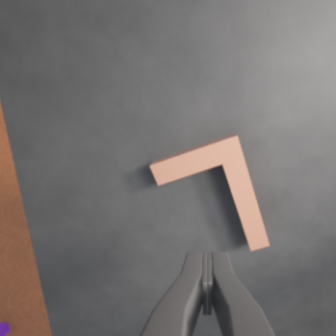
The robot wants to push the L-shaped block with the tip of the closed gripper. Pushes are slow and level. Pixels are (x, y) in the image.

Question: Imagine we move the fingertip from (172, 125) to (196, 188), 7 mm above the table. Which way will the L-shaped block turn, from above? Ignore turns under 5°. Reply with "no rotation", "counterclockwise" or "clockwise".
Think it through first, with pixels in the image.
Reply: In the image, it goes mostly down.
The center of mass is at (224, 184).
The push's line passes left of the center of mass.
Pushing down, left of the center of mass, turns it counterclockwise.
Answer: counterclockwise
